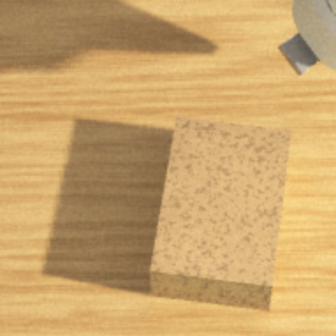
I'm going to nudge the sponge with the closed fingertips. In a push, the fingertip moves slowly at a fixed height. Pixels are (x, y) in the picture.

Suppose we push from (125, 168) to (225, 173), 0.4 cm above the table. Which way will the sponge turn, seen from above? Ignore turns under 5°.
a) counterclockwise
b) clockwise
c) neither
b
